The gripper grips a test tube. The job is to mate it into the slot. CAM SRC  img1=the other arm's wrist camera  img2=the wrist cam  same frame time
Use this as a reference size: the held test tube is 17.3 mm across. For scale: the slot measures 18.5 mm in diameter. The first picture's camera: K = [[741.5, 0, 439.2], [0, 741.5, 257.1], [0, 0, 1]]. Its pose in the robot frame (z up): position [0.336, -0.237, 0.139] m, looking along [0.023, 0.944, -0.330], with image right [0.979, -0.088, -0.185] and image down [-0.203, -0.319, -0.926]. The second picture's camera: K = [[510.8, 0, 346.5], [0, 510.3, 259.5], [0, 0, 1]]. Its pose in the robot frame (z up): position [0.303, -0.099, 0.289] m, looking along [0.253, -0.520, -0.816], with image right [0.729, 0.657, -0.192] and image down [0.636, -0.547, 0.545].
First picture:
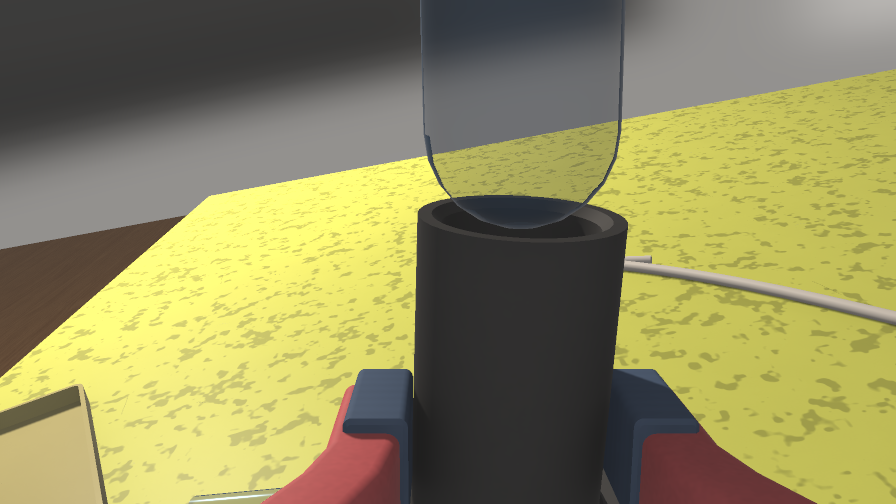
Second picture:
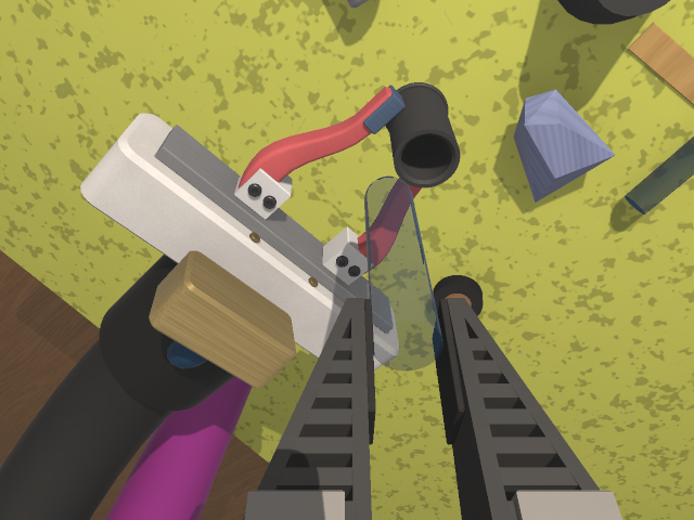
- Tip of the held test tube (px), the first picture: (521, 225)
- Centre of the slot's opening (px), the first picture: (521, 215)
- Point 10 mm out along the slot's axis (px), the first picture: (527, 127)
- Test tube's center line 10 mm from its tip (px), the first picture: (521, 113)
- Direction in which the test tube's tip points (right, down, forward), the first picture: [0.02, 0.97, 0.23]
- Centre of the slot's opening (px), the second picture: (426, 159)
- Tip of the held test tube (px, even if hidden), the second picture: (387, 189)
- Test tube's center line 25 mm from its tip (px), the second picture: (391, 225)
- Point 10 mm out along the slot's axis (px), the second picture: (430, 174)
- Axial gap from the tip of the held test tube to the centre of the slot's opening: 3 mm
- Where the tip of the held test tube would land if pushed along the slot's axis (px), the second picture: (386, 184)
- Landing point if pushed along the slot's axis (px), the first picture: (519, 256)
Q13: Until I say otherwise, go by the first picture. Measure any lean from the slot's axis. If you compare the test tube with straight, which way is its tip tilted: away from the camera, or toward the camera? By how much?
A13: Toward the camera, 2 degrees
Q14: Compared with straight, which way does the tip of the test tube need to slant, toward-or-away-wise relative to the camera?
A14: Away from the camera
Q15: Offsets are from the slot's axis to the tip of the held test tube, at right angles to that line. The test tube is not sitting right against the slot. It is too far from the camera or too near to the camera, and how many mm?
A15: Too near to the camera, by 18 mm.
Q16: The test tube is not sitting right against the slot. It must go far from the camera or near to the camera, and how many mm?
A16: Far from the camera, by 18 mm.
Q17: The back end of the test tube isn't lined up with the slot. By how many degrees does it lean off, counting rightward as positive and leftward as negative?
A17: -3°
